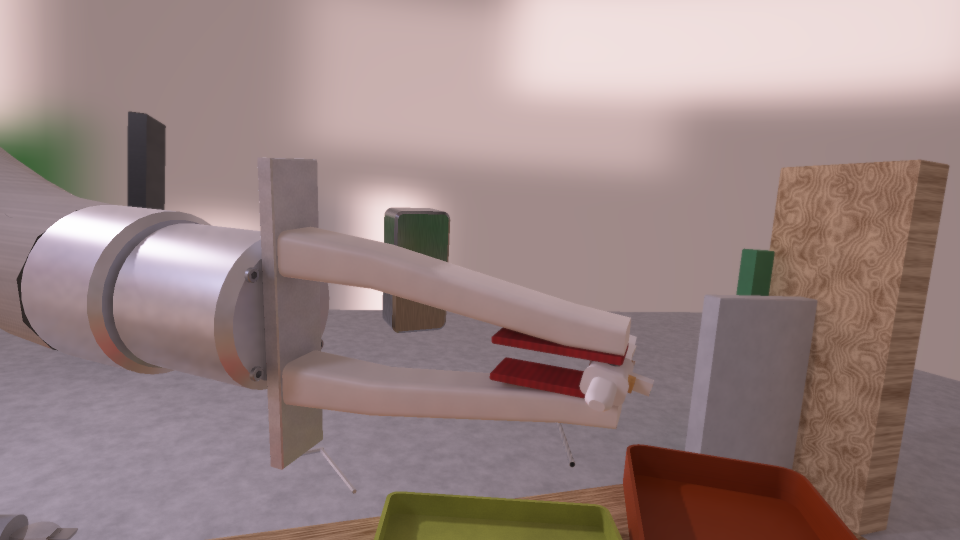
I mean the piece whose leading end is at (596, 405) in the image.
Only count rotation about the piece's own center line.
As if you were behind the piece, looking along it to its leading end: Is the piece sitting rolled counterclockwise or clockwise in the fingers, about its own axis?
Counterclockwise
